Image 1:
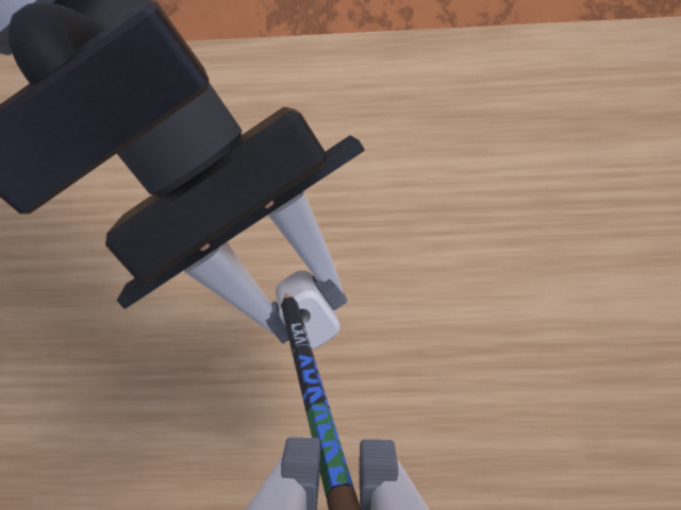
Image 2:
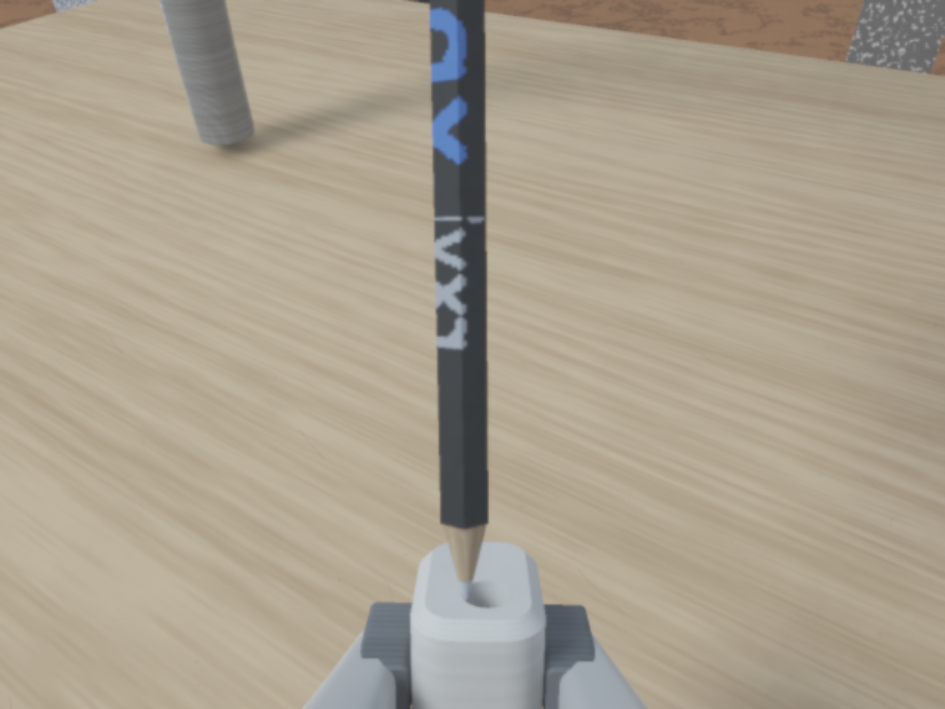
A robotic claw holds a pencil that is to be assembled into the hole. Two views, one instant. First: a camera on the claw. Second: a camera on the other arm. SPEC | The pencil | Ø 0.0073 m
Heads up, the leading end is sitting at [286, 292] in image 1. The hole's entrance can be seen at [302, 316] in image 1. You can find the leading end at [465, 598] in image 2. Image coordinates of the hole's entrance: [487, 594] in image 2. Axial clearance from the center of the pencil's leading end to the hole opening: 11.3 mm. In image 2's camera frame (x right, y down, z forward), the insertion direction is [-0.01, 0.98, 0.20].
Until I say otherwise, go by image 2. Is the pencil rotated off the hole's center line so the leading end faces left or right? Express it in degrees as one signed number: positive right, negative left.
1
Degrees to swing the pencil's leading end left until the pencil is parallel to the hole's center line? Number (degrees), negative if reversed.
1
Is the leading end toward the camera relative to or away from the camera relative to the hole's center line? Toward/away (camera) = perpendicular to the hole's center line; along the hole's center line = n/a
toward
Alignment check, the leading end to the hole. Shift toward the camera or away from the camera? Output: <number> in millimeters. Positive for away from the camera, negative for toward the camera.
20
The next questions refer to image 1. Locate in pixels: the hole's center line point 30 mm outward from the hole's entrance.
[310, 349]
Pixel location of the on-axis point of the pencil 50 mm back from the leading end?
[302, 351]
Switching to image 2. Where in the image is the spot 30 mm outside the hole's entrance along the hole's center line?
[489, 421]
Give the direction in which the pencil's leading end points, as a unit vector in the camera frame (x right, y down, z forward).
[0.01, 0.98, 0.19]
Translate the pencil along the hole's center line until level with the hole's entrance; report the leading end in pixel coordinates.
[465, 672]
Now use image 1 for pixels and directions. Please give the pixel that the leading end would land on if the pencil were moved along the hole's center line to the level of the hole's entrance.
[283, 281]
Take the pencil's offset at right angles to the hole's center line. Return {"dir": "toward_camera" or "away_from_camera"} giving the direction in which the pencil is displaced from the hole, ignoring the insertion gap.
{"dir": "toward_camera"}
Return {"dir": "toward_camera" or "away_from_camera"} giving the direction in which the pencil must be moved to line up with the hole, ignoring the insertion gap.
{"dir": "away_from_camera"}
